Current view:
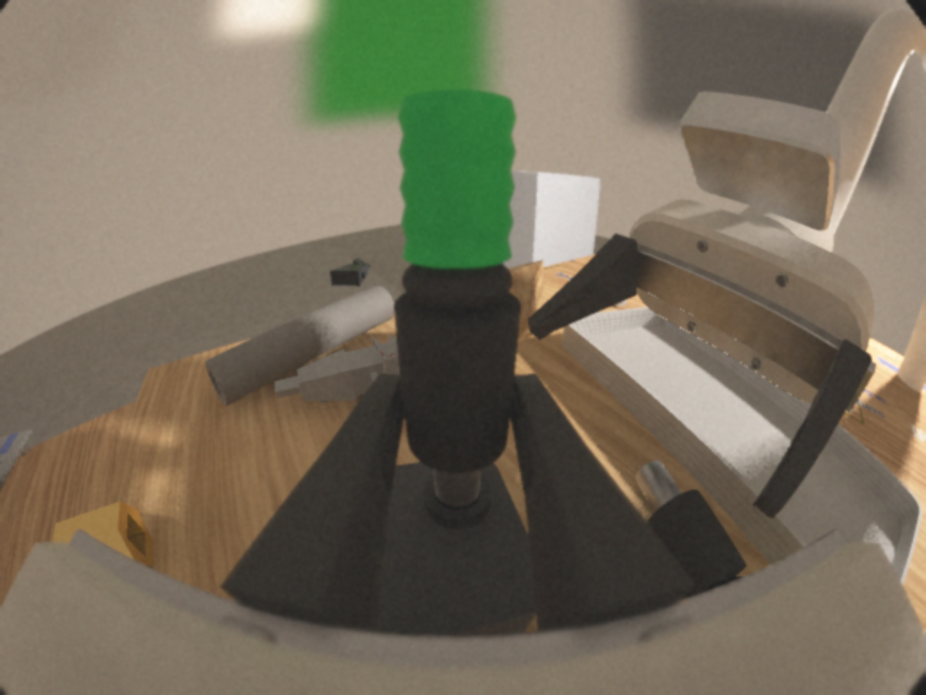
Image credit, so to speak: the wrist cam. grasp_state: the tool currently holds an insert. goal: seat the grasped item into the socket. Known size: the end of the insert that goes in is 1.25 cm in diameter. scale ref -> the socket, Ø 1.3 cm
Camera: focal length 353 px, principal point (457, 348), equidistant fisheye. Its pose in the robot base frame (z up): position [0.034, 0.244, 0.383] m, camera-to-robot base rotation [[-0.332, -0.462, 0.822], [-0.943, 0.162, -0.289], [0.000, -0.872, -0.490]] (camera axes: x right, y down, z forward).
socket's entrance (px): (457, 491)

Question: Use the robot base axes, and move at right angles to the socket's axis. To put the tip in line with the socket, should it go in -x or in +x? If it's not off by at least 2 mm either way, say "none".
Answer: none
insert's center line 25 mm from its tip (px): (457, 423)
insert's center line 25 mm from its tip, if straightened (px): (457, 423)
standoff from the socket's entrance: 0.1 cm
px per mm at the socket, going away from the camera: 2.8
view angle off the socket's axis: 37.5°

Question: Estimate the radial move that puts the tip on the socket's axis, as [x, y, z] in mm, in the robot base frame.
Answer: [0.0, 0.0, 0.0]

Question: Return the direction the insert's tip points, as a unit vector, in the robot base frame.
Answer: [0.00, 0.00, -1.00]
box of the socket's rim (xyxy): [434, 474, 480, 510]
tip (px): (457, 489)

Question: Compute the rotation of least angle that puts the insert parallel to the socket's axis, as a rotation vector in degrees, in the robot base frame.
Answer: [0, 0, 0]
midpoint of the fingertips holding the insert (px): (457, 383)
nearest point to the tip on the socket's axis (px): (457, 489)
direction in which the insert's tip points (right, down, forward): [0.00, 0.87, 0.49]
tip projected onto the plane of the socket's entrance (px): (457, 491)
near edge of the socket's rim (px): (457, 510)
